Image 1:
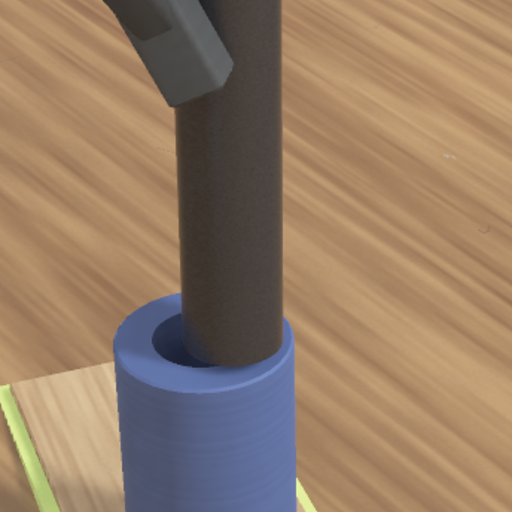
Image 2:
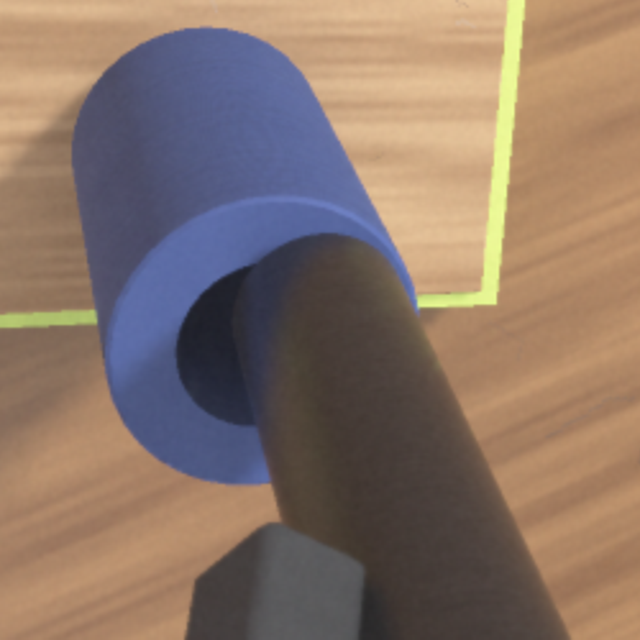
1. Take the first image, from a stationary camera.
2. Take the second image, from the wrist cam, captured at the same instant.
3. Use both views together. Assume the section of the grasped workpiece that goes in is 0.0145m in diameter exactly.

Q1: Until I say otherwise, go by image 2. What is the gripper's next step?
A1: Move the grasped workpiece 4.9 mm left and 1.5 mm away from the camera. Then slide it straight in.

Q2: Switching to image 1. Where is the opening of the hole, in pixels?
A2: [203, 337]

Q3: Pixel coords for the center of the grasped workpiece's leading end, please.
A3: [233, 339]

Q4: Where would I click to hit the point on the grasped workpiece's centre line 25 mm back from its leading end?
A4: [229, 185]

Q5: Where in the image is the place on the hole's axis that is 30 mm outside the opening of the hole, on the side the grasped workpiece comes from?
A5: [195, 157]

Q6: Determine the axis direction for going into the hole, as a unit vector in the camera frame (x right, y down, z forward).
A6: [0.03, 0.84, 0.53]

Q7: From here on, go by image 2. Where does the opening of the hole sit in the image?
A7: [266, 344]

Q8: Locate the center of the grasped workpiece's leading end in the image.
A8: [319, 314]

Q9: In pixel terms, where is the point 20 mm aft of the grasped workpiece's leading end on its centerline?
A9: [362, 431]

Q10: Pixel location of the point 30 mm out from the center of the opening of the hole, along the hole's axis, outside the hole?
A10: [334, 544]

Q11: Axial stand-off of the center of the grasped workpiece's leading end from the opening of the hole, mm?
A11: 1.5 mm

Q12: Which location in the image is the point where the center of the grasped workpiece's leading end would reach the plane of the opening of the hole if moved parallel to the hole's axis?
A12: [316, 306]

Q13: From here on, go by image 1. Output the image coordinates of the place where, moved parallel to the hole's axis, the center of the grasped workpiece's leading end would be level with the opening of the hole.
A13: [233, 347]

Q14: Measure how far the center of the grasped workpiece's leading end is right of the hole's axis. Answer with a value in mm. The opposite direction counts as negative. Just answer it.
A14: 4.3

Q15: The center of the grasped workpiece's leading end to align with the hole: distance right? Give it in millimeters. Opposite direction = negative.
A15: -4.3

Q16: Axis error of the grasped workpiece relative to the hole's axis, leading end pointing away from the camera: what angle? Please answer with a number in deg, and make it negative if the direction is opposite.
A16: -2

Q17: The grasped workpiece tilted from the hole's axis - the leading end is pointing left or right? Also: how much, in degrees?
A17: 1° left

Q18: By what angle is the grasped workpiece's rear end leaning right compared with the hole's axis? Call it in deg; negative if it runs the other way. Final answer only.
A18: 1
